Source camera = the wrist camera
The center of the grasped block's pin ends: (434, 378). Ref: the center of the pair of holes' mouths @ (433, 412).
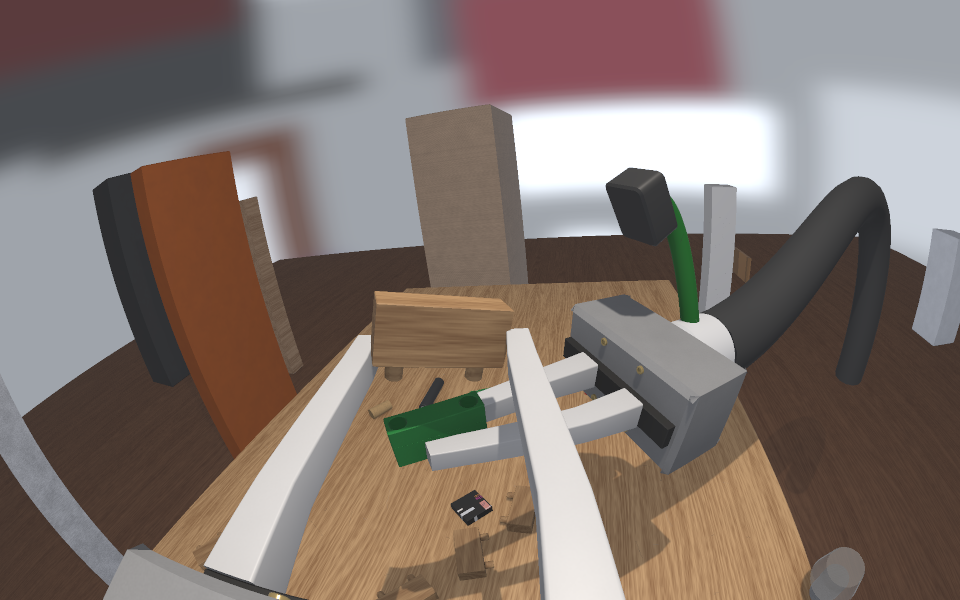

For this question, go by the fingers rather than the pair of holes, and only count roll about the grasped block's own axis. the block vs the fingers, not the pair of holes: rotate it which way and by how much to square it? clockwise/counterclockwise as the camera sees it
clockwise, 21°
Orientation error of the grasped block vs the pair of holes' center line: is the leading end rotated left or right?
left
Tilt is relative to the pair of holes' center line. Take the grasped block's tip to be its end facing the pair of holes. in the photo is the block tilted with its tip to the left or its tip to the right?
left
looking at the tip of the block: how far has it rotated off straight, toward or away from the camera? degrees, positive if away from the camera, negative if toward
-7°
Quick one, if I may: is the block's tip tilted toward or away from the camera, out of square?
Toward
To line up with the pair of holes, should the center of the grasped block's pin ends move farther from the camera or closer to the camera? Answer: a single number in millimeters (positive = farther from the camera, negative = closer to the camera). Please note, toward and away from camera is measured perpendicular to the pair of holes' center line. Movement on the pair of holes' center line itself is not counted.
4
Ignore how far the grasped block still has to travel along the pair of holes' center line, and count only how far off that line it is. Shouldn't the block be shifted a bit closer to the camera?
No
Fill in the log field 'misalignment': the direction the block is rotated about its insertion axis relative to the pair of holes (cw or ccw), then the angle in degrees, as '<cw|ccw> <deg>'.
cw 4
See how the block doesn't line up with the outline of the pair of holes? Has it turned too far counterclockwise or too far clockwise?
clockwise
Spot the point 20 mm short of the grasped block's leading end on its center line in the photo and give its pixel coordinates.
(439, 336)
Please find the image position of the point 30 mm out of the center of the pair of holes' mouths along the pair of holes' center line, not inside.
(421, 361)
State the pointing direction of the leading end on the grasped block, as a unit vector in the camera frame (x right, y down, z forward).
[-0.16, 0.95, 0.27]
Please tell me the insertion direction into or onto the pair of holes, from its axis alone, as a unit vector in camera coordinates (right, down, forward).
[0.09, 0.89, 0.44]
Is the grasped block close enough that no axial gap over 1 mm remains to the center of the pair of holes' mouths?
no
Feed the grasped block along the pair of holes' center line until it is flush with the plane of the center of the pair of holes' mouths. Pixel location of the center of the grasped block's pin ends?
(442, 415)
